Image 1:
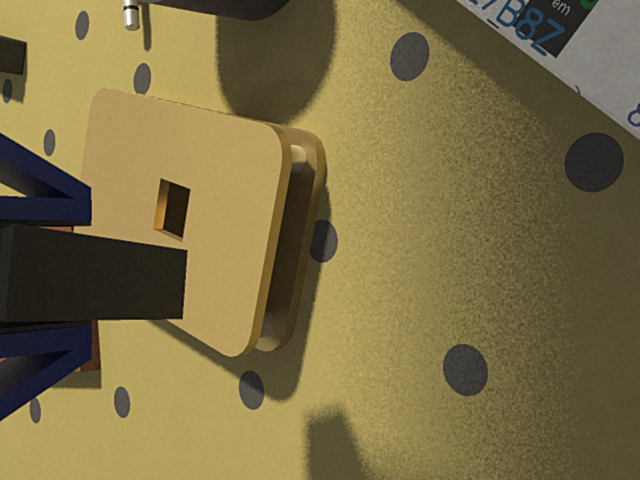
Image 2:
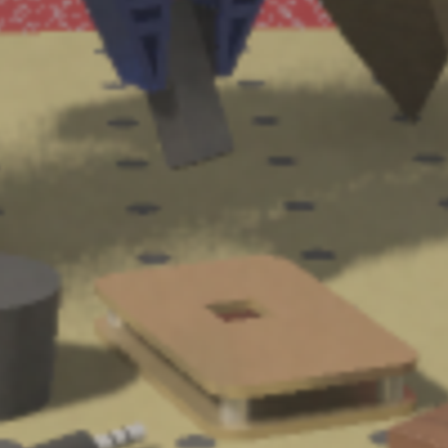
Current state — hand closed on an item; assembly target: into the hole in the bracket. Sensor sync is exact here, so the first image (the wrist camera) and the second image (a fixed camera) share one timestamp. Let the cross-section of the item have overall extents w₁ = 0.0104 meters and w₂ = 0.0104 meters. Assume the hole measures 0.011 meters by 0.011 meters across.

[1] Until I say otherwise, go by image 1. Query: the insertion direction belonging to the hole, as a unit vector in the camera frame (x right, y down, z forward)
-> [0.69, 0.00, 0.72]
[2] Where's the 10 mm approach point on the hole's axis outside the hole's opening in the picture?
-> (127, 207)
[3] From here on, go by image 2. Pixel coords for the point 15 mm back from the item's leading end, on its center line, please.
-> (181, 91)
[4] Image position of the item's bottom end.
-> (202, 161)
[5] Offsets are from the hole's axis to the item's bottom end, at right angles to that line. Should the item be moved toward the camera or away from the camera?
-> toward the camera
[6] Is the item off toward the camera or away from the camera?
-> away from the camera
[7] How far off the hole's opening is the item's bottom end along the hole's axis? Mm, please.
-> 21.5 mm
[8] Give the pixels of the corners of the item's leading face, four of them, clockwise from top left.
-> (173, 170), (206, 158), (231, 153), (197, 164)
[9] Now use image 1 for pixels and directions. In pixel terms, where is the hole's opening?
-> (171, 209)
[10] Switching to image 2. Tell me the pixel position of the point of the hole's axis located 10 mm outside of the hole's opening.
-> (239, 262)
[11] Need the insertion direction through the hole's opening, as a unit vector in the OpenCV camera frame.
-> [0.00, 0.96, 0.29]
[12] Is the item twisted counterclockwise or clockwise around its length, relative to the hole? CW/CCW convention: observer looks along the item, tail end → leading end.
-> counterclockwise
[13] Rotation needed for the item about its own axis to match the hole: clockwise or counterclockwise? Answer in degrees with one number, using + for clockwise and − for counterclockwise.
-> 15.0
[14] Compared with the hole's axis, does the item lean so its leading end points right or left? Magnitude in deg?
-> 17.3° right
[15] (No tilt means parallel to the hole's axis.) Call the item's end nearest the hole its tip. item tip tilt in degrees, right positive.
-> 17.3
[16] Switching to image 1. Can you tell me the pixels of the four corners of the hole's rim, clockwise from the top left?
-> (160, 177), (190, 189), (182, 242), (152, 229)
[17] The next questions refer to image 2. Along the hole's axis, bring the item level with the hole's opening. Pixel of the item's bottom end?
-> (201, 261)
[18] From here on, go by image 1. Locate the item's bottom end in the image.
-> (159, 283)
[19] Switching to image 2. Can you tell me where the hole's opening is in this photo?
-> (239, 310)
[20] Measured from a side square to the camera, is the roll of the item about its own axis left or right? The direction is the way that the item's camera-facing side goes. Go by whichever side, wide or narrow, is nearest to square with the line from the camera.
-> right
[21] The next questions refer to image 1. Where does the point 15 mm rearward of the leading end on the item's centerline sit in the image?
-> (91, 278)
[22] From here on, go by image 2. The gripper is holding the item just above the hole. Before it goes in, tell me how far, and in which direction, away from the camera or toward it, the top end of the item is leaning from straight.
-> 13.2 degrees, away from the camera
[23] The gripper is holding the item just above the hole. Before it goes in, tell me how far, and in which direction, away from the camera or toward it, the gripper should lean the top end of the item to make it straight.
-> 13.2 degrees, toward the camera
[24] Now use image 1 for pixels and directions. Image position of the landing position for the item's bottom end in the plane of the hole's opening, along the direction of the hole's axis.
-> (264, 277)
